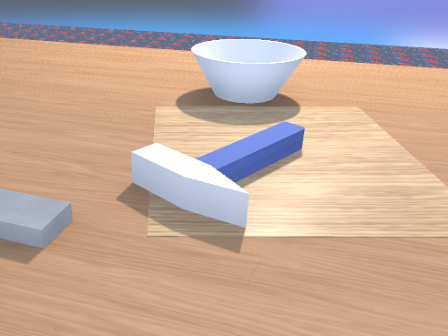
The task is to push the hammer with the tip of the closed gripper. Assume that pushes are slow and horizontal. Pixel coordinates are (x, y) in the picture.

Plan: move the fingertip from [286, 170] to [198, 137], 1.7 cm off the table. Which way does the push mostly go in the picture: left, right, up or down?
left

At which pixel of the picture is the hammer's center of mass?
[187, 177]

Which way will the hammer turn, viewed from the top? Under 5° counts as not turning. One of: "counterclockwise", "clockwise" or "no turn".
counterclockwise
